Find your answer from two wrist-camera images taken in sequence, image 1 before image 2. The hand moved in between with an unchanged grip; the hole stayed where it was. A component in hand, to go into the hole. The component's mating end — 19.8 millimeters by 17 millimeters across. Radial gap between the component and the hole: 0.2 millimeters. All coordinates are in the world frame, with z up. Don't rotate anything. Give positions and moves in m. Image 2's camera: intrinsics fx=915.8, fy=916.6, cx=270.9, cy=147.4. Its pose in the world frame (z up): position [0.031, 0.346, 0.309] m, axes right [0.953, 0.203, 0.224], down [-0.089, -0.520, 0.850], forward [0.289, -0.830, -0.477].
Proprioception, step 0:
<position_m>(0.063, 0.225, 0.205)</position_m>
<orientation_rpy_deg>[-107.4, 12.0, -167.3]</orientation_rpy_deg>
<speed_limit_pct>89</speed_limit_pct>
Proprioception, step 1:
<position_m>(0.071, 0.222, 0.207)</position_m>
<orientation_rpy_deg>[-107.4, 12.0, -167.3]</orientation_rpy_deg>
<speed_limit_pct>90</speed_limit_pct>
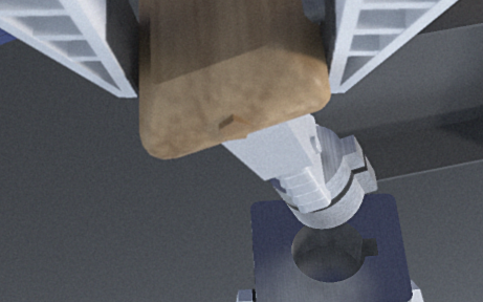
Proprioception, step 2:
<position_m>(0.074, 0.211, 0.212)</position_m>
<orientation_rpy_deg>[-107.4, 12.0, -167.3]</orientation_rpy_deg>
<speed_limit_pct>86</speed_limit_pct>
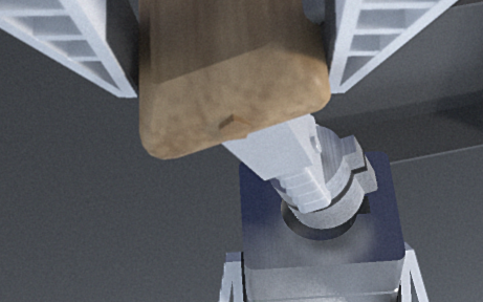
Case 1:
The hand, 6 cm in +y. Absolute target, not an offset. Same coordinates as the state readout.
(0.074, 0.271, 0.212)
